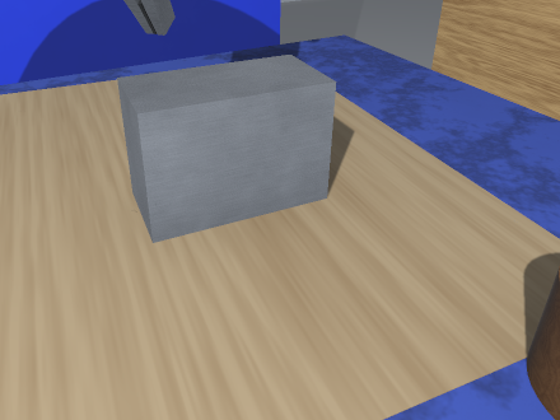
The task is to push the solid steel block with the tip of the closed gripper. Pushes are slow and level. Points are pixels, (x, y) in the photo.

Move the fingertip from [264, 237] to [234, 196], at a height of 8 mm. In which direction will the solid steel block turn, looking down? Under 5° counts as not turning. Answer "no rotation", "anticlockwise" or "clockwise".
no rotation
